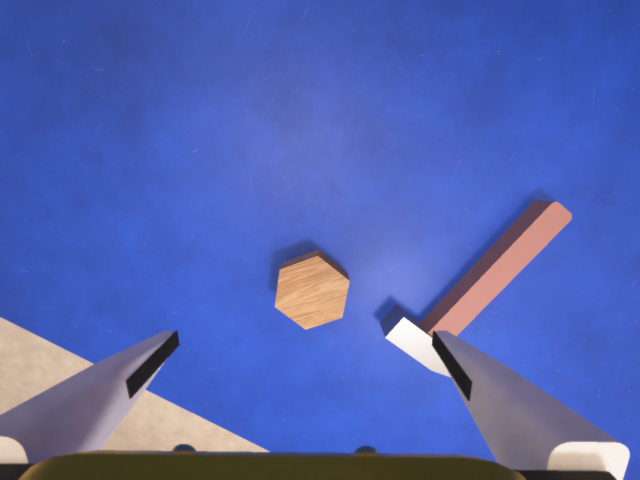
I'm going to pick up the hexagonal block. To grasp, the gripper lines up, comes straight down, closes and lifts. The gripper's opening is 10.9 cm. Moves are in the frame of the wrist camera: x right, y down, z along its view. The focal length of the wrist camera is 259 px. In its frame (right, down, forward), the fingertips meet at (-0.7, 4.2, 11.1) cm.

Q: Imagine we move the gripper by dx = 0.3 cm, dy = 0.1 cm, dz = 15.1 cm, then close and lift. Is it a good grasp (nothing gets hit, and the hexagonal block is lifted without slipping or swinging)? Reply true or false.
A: true

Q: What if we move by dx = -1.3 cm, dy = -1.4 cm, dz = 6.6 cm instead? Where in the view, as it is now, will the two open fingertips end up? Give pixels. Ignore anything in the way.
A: (211, 281) and (370, 280)

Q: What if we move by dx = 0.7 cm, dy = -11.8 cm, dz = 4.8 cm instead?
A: (231, 117) and (408, 113)
